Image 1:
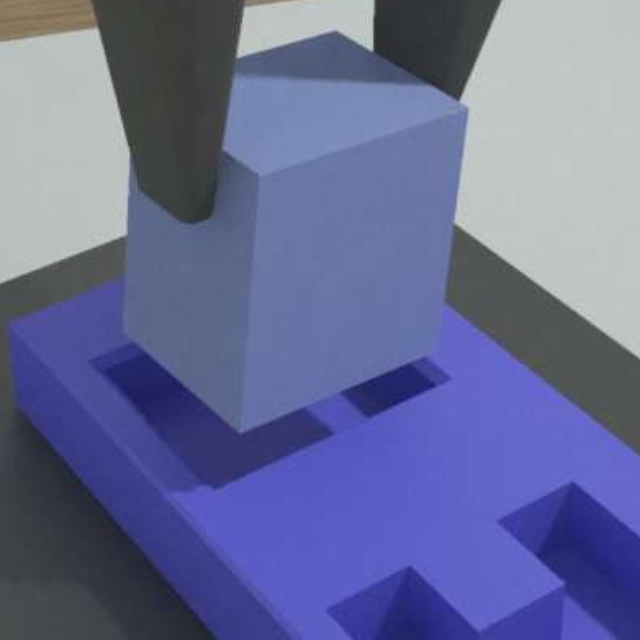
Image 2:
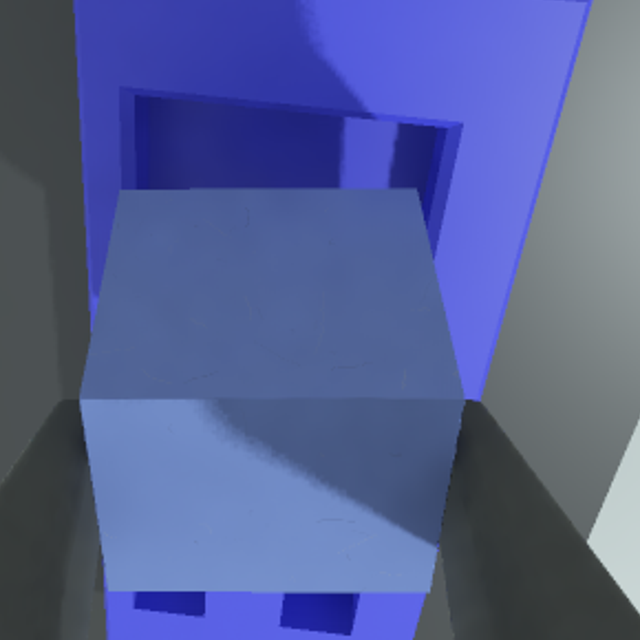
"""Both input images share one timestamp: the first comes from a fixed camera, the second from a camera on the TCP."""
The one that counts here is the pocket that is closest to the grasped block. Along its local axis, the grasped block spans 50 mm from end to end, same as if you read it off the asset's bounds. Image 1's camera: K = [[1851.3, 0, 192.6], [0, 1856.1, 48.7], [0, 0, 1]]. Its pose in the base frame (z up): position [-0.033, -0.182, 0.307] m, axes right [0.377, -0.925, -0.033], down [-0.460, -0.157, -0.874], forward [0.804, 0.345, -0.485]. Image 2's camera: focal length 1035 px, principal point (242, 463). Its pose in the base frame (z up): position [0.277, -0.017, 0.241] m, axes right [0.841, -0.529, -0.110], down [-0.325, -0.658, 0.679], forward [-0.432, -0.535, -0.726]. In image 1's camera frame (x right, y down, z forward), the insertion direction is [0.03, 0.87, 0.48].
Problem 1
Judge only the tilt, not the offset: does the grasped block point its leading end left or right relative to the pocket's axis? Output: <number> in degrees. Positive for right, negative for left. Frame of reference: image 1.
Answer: -4.7
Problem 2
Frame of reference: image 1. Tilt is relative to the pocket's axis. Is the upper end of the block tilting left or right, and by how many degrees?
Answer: Right, 4.7 degrees
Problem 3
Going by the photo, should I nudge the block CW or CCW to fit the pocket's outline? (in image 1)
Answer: Nudge it 3.7° CW.
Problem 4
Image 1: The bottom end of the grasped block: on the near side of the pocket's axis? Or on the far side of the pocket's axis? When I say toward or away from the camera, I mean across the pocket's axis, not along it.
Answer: near side
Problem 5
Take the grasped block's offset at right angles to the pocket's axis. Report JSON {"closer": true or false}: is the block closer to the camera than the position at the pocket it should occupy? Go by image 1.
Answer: {"closer": true}
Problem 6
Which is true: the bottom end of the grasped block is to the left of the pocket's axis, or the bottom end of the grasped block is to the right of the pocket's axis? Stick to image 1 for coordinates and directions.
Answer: right
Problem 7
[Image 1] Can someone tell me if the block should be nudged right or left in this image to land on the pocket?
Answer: It should be nudged left.
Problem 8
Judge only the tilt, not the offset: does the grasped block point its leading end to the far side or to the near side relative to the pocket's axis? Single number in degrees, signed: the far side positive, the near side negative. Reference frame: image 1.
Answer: -3.4
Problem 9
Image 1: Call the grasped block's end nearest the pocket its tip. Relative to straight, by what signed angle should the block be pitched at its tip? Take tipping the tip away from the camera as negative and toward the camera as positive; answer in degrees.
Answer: -3.4°
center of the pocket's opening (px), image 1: (267, 369)
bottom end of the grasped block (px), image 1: (279, 341)
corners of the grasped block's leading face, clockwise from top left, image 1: (122, 331), (314, 261), (437, 351), (239, 434)
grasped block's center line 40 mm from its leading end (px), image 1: (296, 146)
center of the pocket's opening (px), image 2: (278, 228)
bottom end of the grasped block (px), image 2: (267, 286)
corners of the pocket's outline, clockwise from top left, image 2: (131, 100), (448, 133), (405, 339), (135, 309)
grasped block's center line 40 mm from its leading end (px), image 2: (269, 453)
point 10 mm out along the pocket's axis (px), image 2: (273, 260)
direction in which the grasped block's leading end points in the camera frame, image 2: [0.01, -0.69, 0.73]
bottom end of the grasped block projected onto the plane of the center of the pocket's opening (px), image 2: (272, 254)
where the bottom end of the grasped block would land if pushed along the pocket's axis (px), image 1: (280, 385)
